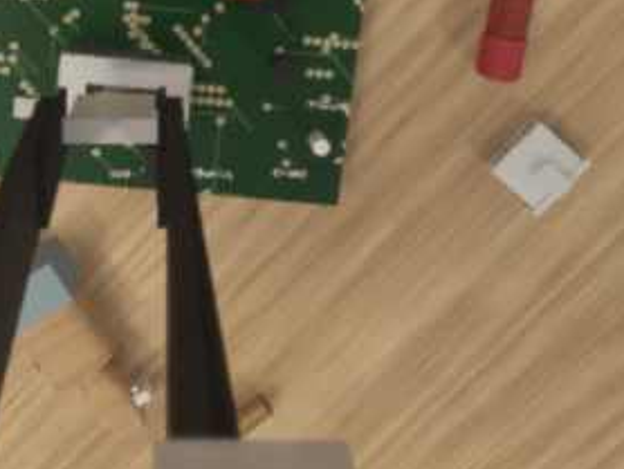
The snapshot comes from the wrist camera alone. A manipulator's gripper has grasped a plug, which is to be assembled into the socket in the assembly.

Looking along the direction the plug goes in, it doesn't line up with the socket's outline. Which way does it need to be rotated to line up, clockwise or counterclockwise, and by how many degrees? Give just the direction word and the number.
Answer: clockwise 5
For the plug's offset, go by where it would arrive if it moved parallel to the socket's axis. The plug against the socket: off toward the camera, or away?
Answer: toward the camera
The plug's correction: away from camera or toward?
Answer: Away from the camera.
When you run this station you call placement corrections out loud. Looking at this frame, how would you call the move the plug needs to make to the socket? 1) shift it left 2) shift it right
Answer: 2
